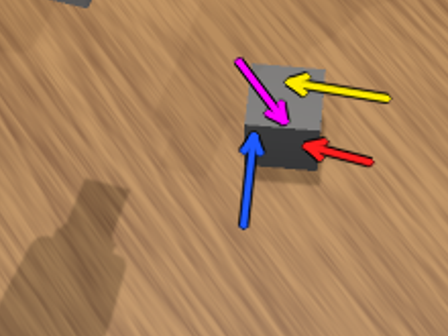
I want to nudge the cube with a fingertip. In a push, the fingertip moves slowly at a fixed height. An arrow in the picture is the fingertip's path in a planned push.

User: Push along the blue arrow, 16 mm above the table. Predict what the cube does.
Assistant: It slides, and turns clockwise by about 25° (seen from above).
